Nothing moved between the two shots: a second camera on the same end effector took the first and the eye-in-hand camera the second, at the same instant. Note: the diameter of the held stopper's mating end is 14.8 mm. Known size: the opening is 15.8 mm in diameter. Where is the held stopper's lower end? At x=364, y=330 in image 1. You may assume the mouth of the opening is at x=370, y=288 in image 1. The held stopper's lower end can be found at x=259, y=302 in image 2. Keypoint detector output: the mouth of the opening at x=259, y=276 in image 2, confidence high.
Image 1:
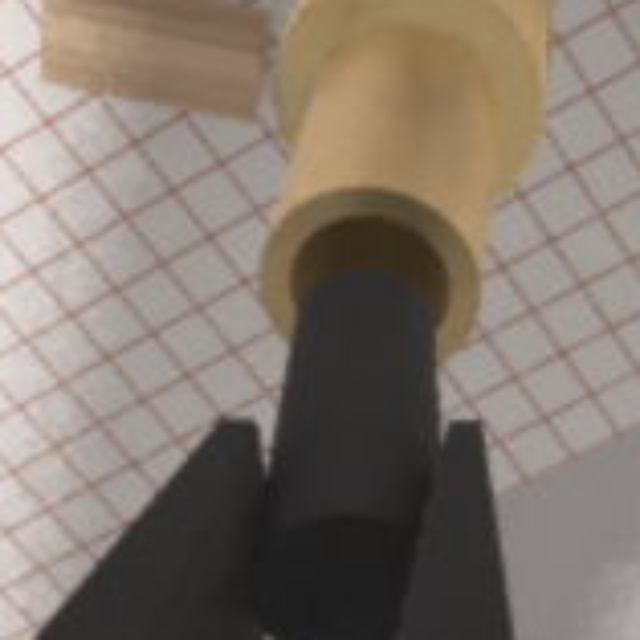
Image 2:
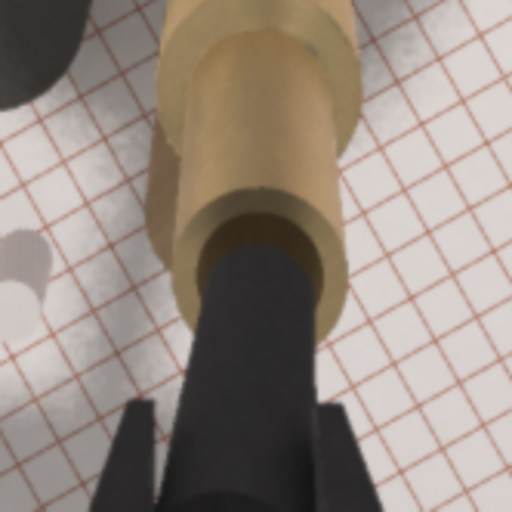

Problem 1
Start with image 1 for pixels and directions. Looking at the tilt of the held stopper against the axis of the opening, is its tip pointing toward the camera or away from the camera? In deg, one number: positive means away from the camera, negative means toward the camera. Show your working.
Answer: Tip at x=364, y=330
30 mm back along its center line: x=354, y=512
If it were straight, that would be at x=328, y=506
The difference has a component of 0.8 px away from the camera
At about 9.79 px/mm, that's 0.8 / 9.79 = 0.1 mm
Its rear end leans asin(0.1 / 30) = 0° that way
Answer: 0
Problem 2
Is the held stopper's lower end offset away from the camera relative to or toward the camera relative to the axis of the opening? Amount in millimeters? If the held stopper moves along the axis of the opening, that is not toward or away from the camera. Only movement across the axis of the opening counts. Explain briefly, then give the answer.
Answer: Image 1: tip at x=364, y=330, opening at x=370, y=288
Image 2: tip at x=259, y=302, opening at x=259, y=276
Let g be the gap along the axis, d the offset away from image 1's camera, and s the offset to the right in image 1
s ≈ 0.3 mm
In image 1 it looks 4.1 mm out along the axis: 0.48 g + 0.88 d = 4.1
In image 2 it looks 2.5 mm out along the axis: 0.52 g - 0.82 d - 0.22 s = 2.5
Solving: g = 6.6 mm, d = 1.1 mm
Answer: away, 1.1 mm
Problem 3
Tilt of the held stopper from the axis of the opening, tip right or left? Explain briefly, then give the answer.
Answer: Tip at x=364, y=330
30 mm back along its center line: x=354, y=512
If it were straight, that would be at x=328, y=506
The difference has a component of 26.8 px right
At about 12.17 px/mm, that's 26.8 / 12.17 = 2.2 mm
Its rear end leans asin(2.2 / 30) = 4° that way, so its tip points left
Answer: left
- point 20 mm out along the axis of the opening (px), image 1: x=348, y=393
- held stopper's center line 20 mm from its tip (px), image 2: x=246, y=419
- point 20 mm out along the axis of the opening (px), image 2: x=260, y=390
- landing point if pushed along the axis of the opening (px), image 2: x=259, y=268
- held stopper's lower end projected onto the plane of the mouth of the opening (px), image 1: x=371, y=297
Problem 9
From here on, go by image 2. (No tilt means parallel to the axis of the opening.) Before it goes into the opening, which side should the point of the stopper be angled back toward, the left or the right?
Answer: It should be angled back toward the left.
